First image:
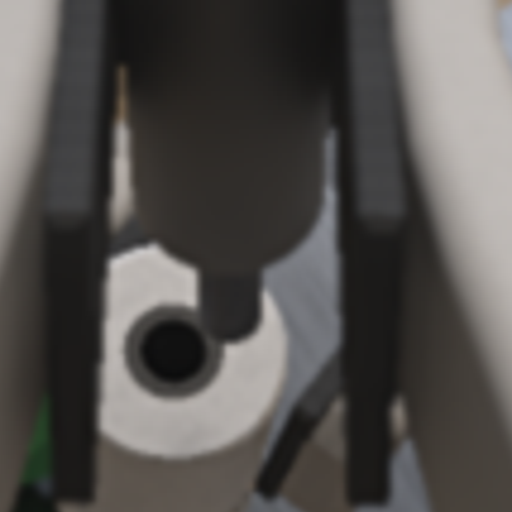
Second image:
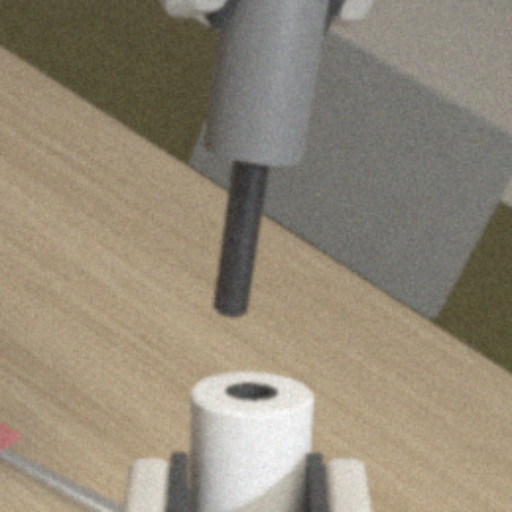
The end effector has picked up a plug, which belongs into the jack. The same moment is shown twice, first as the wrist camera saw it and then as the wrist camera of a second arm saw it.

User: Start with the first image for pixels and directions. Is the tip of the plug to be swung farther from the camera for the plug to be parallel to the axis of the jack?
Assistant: Yes

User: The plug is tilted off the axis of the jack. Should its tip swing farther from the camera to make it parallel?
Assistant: Yes

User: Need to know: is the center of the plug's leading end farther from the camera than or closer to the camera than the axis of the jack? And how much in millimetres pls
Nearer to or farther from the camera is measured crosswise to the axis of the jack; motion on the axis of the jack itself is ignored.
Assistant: Closer, 0.4 mm

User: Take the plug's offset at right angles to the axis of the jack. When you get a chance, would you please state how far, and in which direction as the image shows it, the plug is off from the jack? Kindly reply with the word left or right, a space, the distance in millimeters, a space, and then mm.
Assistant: right 3.0 mm

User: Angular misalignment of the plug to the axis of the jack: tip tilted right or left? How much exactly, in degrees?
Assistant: Right, 5°

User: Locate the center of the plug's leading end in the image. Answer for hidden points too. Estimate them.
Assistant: (230, 317)

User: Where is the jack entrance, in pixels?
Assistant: (173, 351)

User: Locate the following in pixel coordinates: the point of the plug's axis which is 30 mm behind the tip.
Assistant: (227, 83)

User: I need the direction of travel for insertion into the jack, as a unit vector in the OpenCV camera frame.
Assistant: [-0.06, 0.38, 0.92]

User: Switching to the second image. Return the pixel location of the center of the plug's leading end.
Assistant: (229, 313)

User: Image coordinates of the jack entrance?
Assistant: (251, 391)

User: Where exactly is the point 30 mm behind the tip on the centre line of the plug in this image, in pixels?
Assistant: (270, 32)

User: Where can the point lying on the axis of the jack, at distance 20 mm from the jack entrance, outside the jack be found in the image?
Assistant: (258, 220)

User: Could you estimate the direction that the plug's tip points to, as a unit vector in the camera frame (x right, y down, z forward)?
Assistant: [-0.15, 0.86, 0.49]

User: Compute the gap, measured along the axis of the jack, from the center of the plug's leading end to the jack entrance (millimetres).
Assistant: 9.6 mm

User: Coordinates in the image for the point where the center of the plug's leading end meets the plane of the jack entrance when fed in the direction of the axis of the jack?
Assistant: (227, 393)

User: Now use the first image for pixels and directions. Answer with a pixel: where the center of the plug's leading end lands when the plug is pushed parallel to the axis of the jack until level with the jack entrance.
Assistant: (219, 365)
